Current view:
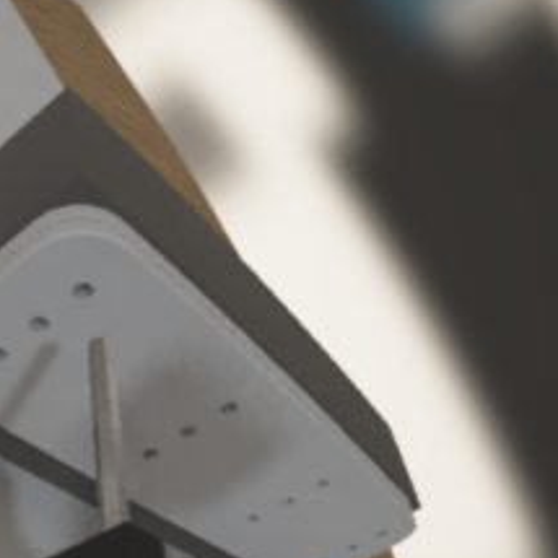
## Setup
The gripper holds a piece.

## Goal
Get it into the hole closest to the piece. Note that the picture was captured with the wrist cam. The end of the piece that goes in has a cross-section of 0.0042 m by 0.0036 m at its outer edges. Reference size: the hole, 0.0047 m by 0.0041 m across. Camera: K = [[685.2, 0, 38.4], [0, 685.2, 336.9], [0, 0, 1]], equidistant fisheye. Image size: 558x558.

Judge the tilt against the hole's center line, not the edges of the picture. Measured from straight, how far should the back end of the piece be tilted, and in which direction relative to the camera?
1.6°, away from the camera

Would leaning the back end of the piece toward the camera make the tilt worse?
Yes

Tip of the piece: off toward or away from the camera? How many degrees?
Away, 1.6°

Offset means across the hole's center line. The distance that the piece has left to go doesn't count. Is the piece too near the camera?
Yes

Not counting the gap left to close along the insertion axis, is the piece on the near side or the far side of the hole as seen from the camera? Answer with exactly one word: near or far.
near

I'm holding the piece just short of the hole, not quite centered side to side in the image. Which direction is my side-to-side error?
Rightward.
